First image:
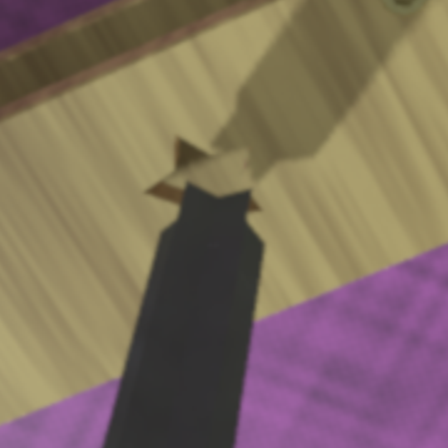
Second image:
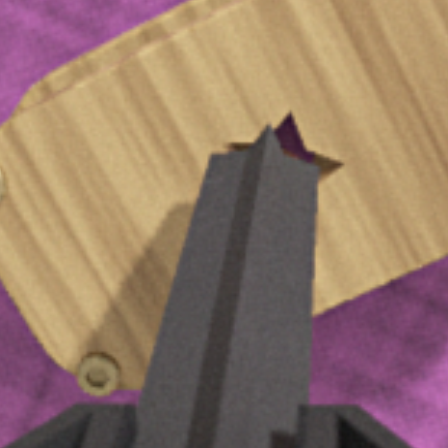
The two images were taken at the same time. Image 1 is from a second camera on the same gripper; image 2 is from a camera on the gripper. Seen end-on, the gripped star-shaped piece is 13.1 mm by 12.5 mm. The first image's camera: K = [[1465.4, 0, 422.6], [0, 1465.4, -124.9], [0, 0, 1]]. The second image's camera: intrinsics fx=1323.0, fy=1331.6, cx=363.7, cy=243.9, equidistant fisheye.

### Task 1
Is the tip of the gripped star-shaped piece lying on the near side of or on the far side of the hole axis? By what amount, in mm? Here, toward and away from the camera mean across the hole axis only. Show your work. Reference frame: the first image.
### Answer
The first image: leading end at x=215, y=220, hole at x=205, y=185
The second image: leading end at x=263, y=175, hole at x=280, y=173
Let g be the gap along the axis, d the offset away from the first image's camera, and s the offset to the right in the first image
s ≈ 2.1 mm
In the first image it looks 3.9 mm out along the axis: 0.54 g + 0.84 d - 0.01 s = 3.9
In the second image it looks 0.5 mm out along the axis: 0.32 g - 0.94 d - 0.07 s = 0.5
Solving: g = 5.4 mm, d = 1.2 mm
Final answer: far side, 1.2 mm
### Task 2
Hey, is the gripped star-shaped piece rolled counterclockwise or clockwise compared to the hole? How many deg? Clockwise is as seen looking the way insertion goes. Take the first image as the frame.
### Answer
counterclockwise, 2°
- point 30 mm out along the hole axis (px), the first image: x=171, y=335
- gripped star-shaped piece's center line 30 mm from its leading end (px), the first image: x=181, y=381
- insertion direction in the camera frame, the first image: [-0.01, -0.34, 0.94]
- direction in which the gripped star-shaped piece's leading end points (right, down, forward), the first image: [-0.01, -0.34, 0.94]
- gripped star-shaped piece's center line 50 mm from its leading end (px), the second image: x=232, y=364
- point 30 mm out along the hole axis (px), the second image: x=268, y=266
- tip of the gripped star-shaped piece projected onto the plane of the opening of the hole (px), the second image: x=265, y=161
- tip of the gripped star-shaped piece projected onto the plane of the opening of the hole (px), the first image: x=220, y=196
